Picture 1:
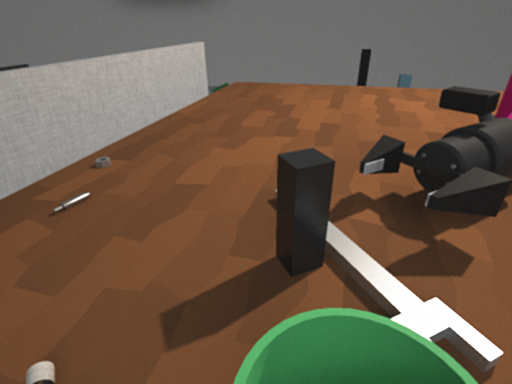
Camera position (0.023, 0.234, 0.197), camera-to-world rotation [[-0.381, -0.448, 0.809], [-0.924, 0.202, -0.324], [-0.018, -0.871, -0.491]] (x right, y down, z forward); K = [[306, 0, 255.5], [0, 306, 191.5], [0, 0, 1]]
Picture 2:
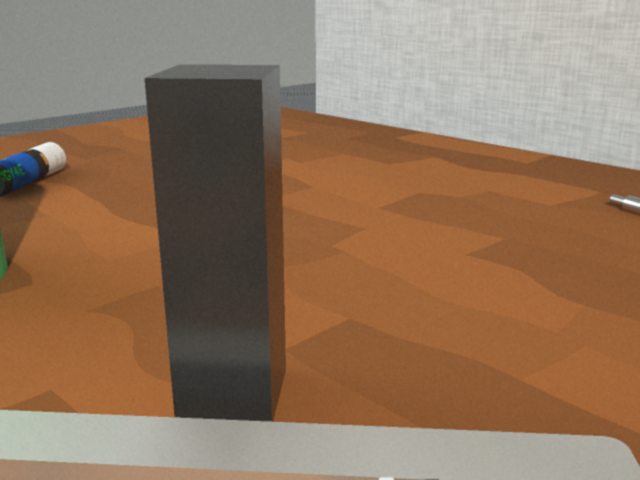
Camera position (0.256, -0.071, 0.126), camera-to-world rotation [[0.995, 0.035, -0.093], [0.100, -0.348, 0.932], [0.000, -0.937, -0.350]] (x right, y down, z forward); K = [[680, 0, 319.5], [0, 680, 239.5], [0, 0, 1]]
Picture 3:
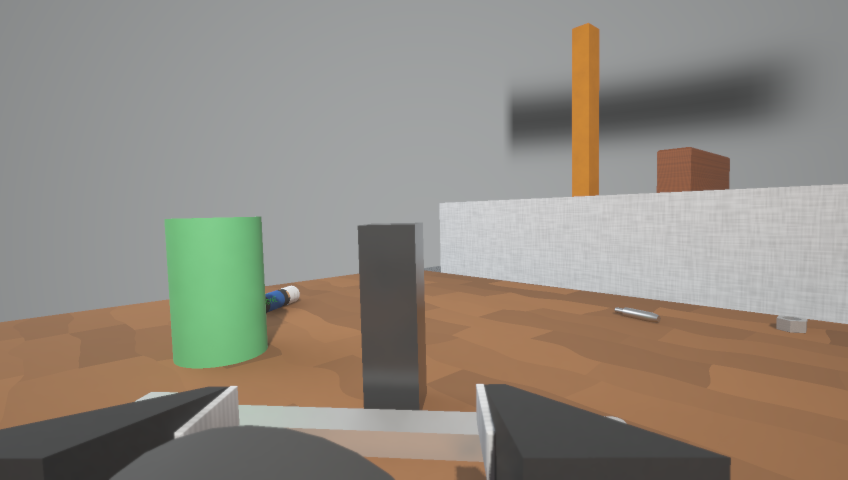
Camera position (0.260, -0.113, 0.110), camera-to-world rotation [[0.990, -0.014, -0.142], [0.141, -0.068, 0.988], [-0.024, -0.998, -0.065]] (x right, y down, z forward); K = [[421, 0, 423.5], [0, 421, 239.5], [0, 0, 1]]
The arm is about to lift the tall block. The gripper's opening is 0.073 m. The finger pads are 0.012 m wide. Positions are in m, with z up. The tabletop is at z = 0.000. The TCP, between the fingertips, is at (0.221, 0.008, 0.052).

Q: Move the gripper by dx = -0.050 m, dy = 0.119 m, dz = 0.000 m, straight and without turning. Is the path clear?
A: No

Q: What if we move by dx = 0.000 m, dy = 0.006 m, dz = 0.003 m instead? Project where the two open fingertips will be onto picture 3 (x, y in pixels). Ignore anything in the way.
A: (249, 388) and (476, 386)

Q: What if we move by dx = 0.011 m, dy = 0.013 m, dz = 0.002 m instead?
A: (292, 383) and (511, 382)
